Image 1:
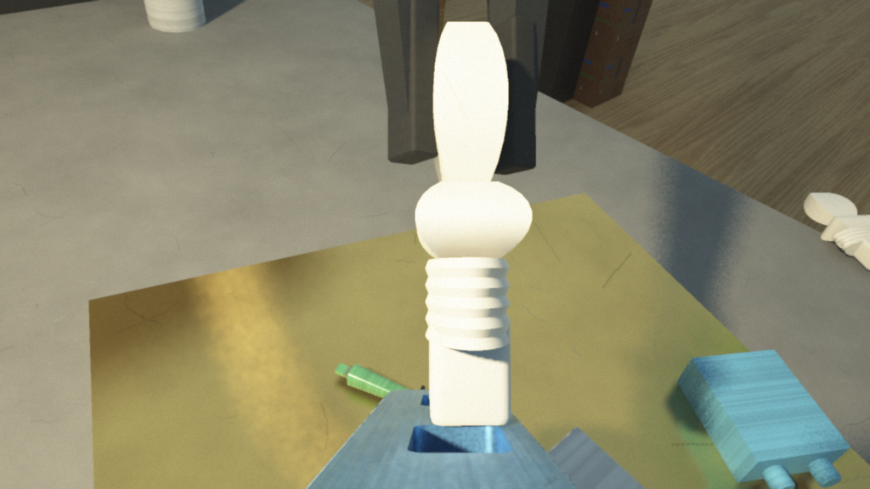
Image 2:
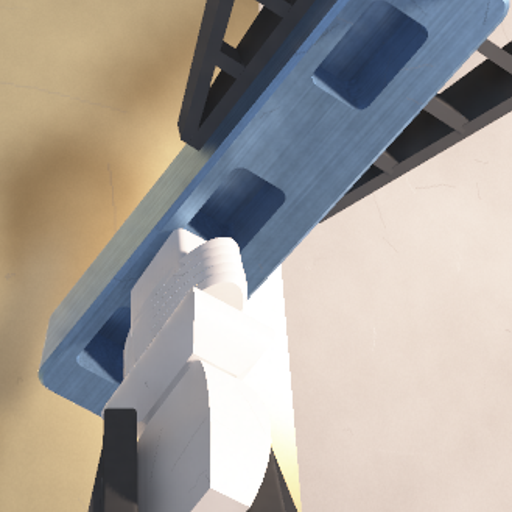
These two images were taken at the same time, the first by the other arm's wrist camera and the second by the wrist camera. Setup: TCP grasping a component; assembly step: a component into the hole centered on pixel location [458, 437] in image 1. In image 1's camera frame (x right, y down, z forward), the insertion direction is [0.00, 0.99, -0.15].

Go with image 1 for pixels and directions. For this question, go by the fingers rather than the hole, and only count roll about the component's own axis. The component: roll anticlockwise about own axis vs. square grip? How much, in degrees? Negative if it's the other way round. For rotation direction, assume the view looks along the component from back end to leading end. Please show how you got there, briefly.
Across its leading end, its midline runs from (431, 410) to (502, 409)
Square in the fingers, that would run from (437, 415) to (494, 405)
So it's rolled about 31° clockwise
So: -31
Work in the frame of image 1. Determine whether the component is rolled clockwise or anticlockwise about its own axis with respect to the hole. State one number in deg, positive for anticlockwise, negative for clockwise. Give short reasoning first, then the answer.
Across its leading end, its midline runs from (431, 410) to (502, 409)
Matched to the hole, that would run from (431, 410) to (502, 410)
So it's rolled about 2° anticlockwise
So: 2
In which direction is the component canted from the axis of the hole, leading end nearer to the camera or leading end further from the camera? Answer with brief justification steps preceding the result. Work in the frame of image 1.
If it were straight, the component would be seen about 82° from end-on
It's seen about 76° from end-on
Its back end leans 82 - 76 = 6° nearer to the camera, so its leading end points further from the camera
So: further
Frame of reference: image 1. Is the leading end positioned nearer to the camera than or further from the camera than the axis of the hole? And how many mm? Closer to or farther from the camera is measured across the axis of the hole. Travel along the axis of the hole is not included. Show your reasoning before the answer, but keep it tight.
Image 1: leading end at (467, 410), hole at (458, 437)
Image 2: leading end at (176, 272), hole at (234, 214)
Let g be the gap along the axis, d the offset away from image 1's camera, and s the offset to the right in image 1
s ≈ 1.3 mm
In image 1 it looks 4.2 mm out along the axis: 0.98 g + 0.17 d = 4.2
In image 2 it looks -13.0 mm across the axis (right is positive): -0.68 d - 0.74 s = -13.0
Solving: g = 1.2 mm, d = 17.7 mm
So: further, 17.7 mm
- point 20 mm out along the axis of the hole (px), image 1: (457, 288)
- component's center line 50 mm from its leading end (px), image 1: (465, 111)
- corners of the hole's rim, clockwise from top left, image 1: (414, 424), (499, 424), (516, 453), (406, 453)
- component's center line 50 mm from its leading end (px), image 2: (195, 461)
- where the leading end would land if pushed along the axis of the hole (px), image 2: (176, 268)
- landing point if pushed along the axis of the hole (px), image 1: (467, 417)
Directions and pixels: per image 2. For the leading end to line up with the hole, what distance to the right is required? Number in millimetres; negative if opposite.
12.2
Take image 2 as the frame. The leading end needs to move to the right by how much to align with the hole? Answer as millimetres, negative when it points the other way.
12.2
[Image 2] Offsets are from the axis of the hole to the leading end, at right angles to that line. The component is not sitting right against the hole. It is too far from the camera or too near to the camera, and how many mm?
Too far from the camera, by 13.1 mm.
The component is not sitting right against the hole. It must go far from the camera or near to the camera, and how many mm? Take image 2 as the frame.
Near to the camera, by 13.1 mm.
